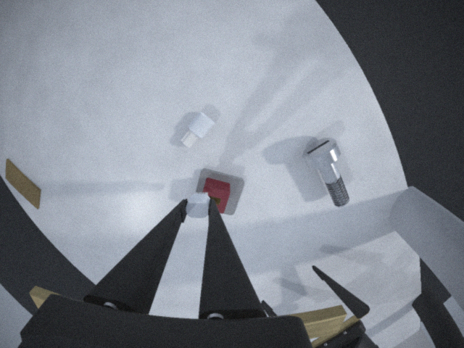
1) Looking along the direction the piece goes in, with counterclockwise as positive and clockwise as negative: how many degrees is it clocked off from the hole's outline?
16°
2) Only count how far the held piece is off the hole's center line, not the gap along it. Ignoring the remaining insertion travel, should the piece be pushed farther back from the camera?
Yes.
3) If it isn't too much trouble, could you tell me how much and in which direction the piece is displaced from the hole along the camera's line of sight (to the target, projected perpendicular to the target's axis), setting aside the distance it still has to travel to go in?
6.7 mm toward the camera
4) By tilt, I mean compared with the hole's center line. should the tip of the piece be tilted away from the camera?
no
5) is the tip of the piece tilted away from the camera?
yes
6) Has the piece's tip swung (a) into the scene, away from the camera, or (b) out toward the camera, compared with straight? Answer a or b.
a
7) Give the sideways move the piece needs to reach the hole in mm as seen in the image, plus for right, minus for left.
+12.6 mm
